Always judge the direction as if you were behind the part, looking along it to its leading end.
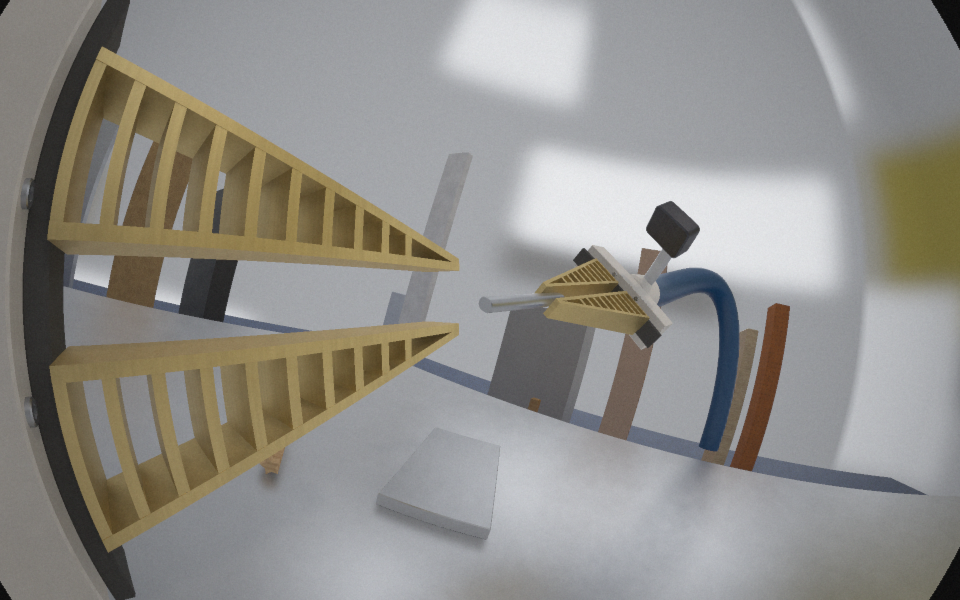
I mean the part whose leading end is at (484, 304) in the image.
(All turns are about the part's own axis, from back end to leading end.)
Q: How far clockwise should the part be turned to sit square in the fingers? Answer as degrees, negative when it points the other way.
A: -25.1

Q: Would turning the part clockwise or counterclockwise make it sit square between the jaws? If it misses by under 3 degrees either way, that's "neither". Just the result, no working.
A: counterclockwise
